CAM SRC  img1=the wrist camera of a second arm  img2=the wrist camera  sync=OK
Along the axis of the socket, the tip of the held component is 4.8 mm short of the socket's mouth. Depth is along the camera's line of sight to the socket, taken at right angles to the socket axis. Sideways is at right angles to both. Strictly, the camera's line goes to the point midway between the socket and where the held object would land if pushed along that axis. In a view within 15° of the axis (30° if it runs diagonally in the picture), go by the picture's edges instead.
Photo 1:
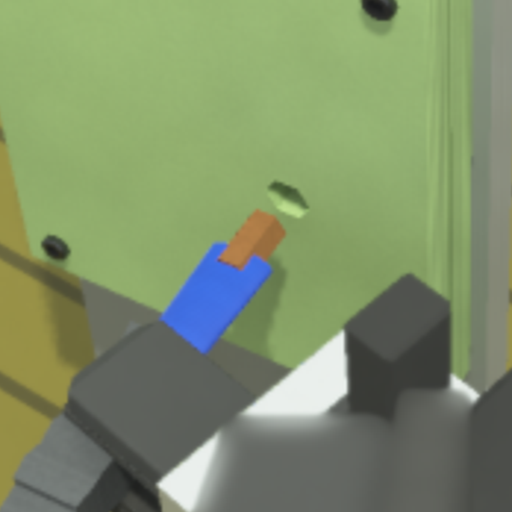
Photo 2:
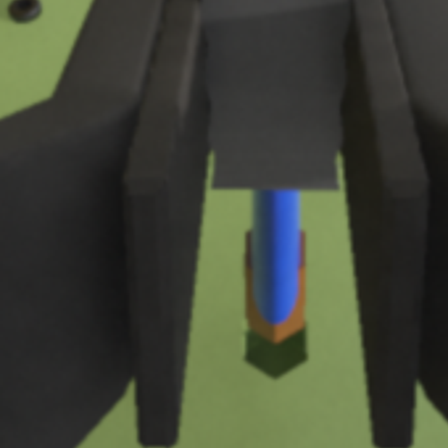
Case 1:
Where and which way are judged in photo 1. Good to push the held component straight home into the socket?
Yes. It's lined up and straight, so slide it straight in.
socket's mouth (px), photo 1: (287,199)
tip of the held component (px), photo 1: (267,224)
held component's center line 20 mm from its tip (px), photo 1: (181,338)
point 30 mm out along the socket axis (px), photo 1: (157,369)
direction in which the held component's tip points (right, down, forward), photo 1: [0.44, -0.64, 0.62]
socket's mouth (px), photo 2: (275,340)
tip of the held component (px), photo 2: (275,310)
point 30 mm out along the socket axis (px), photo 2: (275,114)
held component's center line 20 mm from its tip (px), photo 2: (275,161)
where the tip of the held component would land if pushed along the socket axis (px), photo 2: (275,340)
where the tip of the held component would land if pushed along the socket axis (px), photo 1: (287,199)
